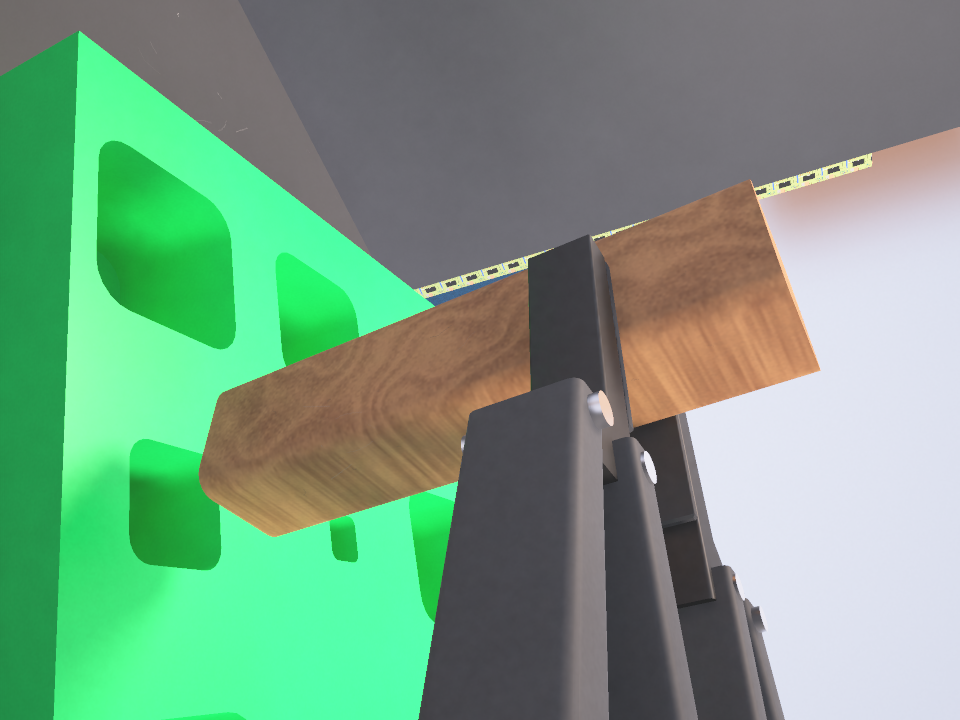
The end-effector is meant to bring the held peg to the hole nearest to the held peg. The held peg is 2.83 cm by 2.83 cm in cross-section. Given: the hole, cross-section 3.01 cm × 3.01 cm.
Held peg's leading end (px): (252,463)
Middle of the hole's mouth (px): (177,505)
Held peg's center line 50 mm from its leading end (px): (436,398)
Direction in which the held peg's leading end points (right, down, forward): [-0.87, 0.32, 0.38]
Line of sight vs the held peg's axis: 51°
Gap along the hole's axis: 25.5 mm
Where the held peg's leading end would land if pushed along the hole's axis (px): (166,491)
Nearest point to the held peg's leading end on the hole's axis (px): (263,478)
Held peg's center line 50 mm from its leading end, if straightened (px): (444,401)
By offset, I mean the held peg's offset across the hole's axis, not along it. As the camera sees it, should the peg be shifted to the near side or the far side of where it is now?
the far side
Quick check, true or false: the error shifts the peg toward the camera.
True
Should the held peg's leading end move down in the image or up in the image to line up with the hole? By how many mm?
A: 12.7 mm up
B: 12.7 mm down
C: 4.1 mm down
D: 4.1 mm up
C
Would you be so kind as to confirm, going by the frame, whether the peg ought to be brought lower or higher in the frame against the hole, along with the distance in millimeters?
Lower, 4.1 mm
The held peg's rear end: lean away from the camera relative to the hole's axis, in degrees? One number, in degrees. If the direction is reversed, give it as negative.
-4
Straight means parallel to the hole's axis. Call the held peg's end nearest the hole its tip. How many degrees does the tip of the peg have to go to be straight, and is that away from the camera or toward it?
4°, toward the camera
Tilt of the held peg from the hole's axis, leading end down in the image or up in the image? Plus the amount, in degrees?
Down, 1°
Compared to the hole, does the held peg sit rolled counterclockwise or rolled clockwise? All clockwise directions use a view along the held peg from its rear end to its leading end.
Clockwise
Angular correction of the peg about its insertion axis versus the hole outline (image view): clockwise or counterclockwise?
counterclockwise
